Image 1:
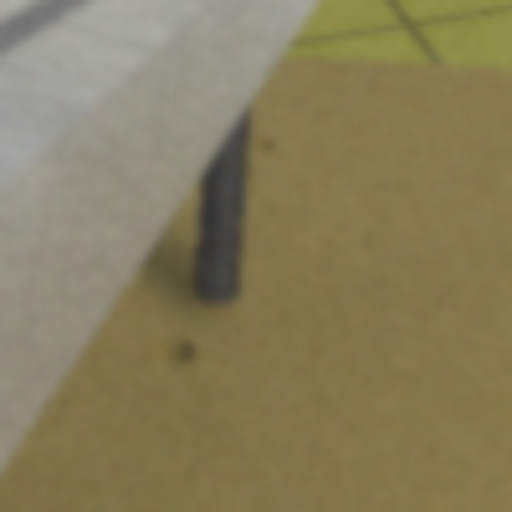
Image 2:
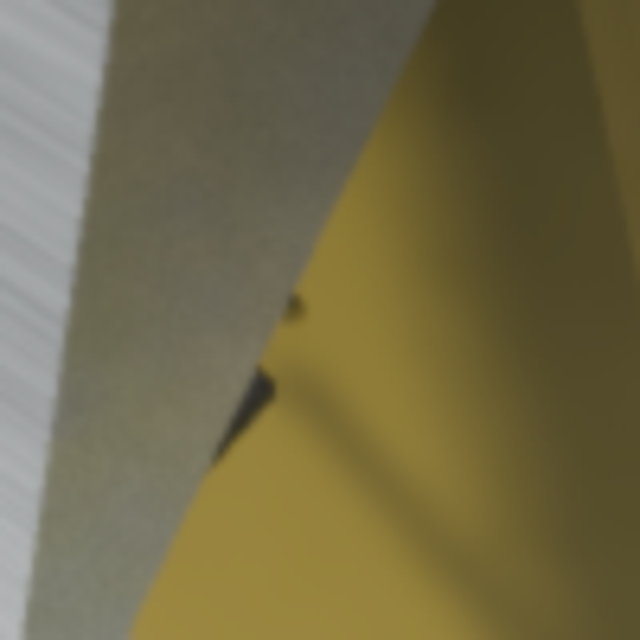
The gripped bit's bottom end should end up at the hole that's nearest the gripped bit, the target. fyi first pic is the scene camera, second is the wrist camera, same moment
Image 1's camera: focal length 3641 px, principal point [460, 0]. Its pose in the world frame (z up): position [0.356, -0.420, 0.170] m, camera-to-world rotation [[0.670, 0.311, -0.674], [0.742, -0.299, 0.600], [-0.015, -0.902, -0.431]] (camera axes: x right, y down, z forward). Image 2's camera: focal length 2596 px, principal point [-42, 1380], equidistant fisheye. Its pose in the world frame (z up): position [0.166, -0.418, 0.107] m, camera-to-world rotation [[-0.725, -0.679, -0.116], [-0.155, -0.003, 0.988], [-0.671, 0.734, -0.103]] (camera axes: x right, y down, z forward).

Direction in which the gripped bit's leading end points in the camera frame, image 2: [0.65, -0.76, -0.07]
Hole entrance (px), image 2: [281, 301]
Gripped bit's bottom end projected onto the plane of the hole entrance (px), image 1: [216, 316]
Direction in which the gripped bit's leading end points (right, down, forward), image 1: [-0.08, 0.95, 0.29]

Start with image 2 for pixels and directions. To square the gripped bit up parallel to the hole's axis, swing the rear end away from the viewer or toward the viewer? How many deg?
Unclear from this view: probably between 26° toward and 4° away. I'd look again from closer, or from another side.
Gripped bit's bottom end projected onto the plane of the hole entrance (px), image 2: [274, 358]

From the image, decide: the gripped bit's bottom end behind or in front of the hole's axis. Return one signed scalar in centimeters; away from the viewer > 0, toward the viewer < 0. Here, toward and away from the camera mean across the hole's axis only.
0.5

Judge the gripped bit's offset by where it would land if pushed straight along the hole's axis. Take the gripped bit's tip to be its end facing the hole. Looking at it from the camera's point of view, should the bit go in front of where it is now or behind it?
front
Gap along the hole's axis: 0.2 cm
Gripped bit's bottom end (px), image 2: [257, 374]
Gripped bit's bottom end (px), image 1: [215, 298]
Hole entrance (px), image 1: [168, 353]
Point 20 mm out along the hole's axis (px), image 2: [38, 533]
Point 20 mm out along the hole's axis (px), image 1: [153, 98]
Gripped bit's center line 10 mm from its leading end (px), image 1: [224, 165]
